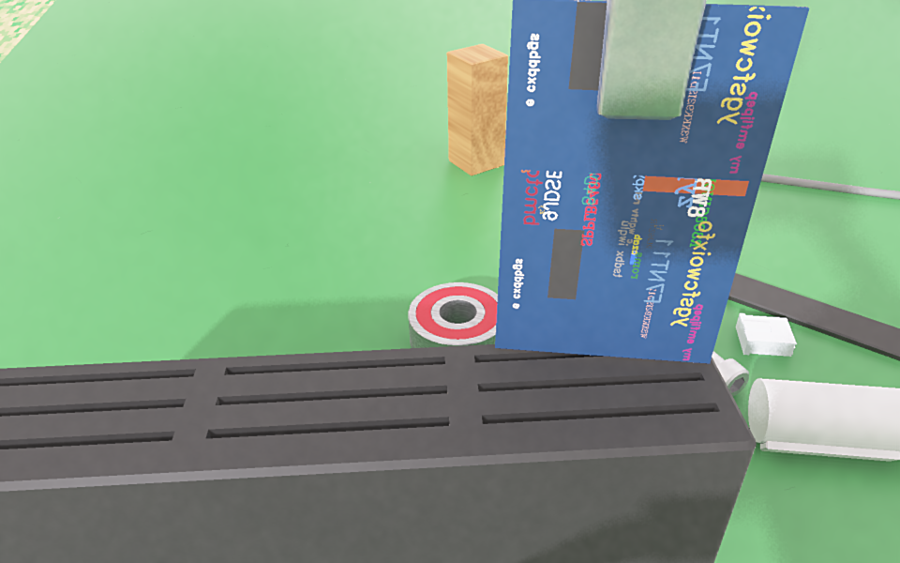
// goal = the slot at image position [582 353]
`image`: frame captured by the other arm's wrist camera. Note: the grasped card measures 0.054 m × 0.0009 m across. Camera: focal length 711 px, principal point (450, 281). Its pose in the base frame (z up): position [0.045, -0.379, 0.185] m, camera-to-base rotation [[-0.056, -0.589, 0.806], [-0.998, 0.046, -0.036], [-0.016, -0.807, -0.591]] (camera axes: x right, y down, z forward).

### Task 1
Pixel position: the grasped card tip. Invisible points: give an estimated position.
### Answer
(600, 355)

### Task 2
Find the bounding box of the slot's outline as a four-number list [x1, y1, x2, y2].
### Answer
[474, 344, 691, 362]

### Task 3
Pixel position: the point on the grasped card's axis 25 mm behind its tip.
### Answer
(614, 274)

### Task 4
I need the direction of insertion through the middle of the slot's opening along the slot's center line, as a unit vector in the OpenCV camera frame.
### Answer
[0.02, 0.81, 0.59]

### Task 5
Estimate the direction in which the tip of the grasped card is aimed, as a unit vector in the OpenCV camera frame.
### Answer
[0.00, 0.82, 0.57]

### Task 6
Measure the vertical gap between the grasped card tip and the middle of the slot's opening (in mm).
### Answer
1 mm

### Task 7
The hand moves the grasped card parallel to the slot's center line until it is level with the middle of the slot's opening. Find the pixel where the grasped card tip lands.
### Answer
(600, 358)

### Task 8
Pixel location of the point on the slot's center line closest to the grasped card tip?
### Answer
(582, 349)

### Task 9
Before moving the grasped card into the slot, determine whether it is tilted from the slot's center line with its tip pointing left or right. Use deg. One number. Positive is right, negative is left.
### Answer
-1

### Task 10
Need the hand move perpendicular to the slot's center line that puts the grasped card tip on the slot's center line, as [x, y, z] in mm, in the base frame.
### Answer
[2.3, 4.1, 0.0]

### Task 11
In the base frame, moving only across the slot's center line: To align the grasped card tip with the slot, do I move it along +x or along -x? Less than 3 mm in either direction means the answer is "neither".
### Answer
neither

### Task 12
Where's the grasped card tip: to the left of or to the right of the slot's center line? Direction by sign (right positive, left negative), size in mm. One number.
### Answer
5

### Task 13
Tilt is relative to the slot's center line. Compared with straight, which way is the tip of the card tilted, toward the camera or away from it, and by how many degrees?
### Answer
Toward the camera, 2°

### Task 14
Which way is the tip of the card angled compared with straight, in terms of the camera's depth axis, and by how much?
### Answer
Toward the camera, 2°

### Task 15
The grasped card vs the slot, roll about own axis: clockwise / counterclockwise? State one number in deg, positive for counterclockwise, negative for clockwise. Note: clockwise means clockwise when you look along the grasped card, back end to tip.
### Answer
-9

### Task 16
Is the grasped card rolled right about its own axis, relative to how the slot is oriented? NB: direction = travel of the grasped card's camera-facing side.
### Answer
no

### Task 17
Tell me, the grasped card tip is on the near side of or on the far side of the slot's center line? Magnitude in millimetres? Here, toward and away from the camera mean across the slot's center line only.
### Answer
near side, 1 mm

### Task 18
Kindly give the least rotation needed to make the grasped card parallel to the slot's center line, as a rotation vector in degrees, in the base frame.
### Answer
[-1, -1, 0]
